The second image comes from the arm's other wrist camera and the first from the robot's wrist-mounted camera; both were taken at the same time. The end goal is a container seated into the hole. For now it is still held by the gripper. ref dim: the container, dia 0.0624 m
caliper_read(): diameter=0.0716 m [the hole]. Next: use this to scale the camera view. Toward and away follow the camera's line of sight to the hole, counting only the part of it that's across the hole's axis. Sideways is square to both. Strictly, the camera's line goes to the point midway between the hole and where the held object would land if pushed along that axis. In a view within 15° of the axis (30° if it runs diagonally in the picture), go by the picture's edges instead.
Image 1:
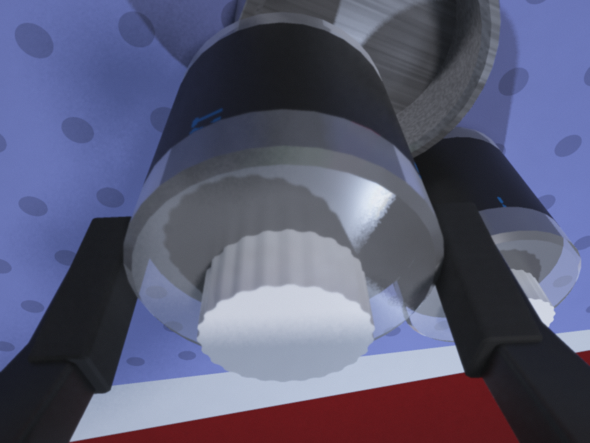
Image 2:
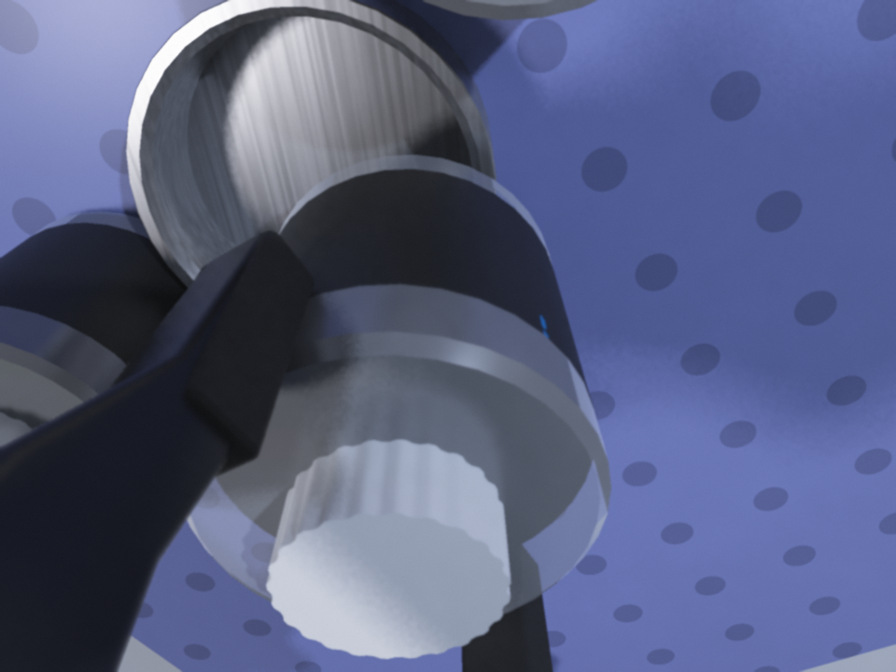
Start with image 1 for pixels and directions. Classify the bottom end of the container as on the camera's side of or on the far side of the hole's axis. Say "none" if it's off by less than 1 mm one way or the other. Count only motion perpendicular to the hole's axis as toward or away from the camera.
Far side
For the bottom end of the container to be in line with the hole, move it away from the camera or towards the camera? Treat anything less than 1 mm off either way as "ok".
Towards
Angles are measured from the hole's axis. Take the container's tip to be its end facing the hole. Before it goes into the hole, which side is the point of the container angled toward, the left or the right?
It's angled toward the right.
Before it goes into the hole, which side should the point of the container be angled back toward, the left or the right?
It should be angled back toward the left.
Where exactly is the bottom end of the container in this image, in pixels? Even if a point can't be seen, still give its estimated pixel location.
[282, 117]
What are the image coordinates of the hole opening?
[366, 68]
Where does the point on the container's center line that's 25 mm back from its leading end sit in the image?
[283, 165]
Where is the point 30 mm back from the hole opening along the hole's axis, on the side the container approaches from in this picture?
[390, 117]
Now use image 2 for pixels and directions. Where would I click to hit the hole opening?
[313, 196]
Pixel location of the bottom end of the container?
[412, 286]
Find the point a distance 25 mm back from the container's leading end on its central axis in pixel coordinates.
[407, 351]
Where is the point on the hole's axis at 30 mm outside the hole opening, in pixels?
[280, 252]
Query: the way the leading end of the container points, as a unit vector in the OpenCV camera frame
[-0.01, -0.57, 0.82]
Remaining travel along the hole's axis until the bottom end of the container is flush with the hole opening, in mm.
7.7 mm
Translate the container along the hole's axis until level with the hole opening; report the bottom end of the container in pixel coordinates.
[414, 271]
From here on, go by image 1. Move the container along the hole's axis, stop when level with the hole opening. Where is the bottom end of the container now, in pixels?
[281, 105]
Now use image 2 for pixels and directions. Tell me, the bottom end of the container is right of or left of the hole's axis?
Right
